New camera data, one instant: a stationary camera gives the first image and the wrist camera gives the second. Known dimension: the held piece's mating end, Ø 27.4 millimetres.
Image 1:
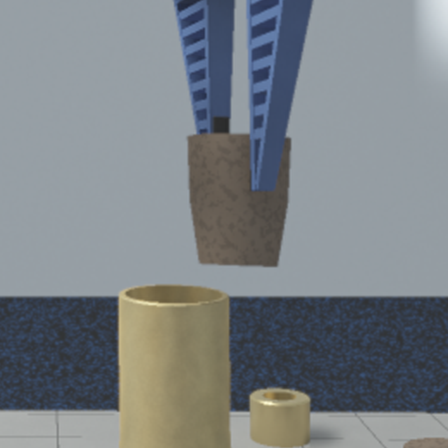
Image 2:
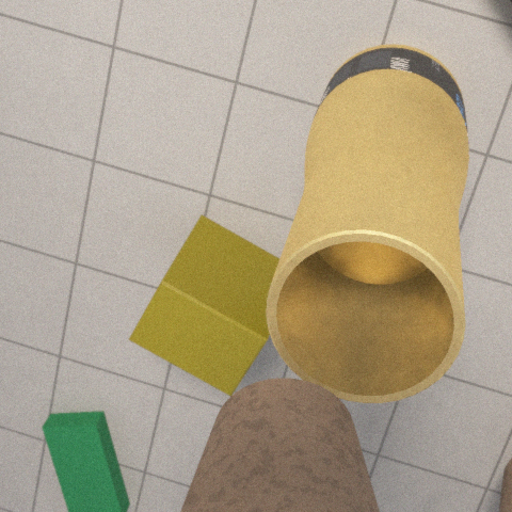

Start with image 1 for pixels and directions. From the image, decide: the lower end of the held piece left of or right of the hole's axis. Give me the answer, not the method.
Right
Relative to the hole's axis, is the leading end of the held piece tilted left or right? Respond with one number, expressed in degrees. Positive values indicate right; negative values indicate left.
-1
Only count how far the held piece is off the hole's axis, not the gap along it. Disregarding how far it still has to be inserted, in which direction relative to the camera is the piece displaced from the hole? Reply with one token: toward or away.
toward
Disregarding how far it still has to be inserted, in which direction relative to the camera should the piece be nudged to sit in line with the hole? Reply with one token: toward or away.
away
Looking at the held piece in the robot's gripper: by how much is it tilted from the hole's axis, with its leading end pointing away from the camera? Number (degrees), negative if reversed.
-9
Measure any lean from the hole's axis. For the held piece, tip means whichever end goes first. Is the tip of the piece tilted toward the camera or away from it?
toward
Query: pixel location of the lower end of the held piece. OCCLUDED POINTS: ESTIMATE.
(238, 265)
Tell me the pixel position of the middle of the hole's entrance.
(173, 294)
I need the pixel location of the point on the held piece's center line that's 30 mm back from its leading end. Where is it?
(238, 158)
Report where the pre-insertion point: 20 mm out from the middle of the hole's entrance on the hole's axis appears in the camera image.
(172, 224)
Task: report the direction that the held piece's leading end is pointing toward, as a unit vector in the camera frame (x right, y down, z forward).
[-0.04, 0.99, -0.15]
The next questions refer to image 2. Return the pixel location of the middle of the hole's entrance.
(363, 321)
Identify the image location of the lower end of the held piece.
(284, 433)
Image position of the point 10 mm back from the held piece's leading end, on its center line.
(282, 485)
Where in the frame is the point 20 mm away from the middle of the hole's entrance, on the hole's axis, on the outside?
(352, 402)
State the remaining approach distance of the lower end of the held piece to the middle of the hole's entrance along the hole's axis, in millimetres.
9.4 mm
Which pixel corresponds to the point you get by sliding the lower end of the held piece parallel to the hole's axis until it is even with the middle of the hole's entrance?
(293, 395)
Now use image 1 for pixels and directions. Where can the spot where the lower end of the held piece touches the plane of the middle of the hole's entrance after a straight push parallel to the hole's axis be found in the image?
(238, 298)
